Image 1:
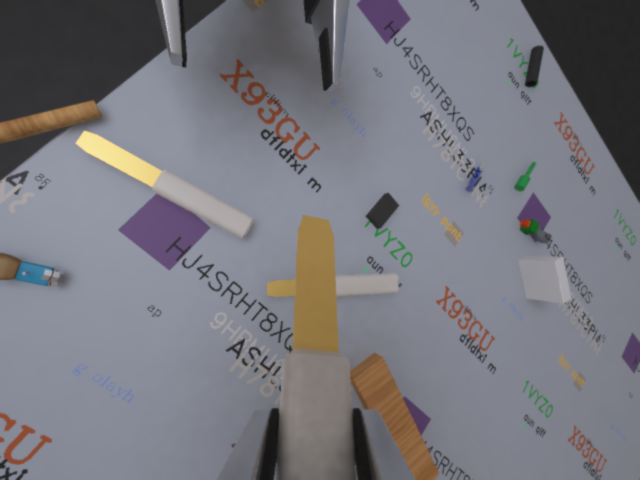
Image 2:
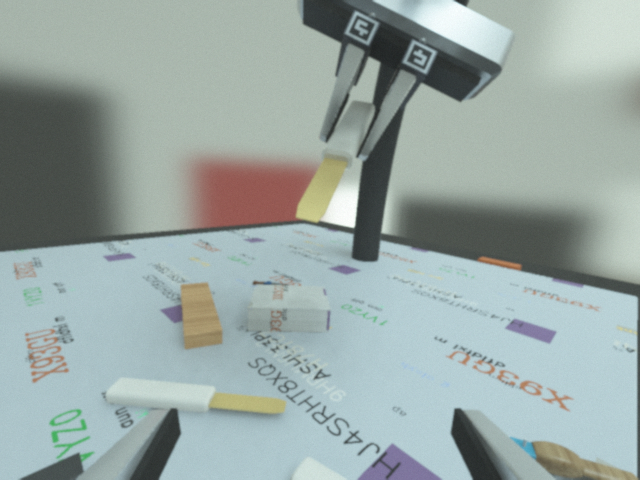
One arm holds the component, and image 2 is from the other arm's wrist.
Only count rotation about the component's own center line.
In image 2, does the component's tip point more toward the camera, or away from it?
Toward

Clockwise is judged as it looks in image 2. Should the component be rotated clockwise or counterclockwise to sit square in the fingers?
Clockwise

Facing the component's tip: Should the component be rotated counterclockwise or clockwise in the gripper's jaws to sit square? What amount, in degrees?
17° clockwise

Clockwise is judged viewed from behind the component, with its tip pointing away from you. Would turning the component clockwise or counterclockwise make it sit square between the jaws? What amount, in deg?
17° counterclockwise
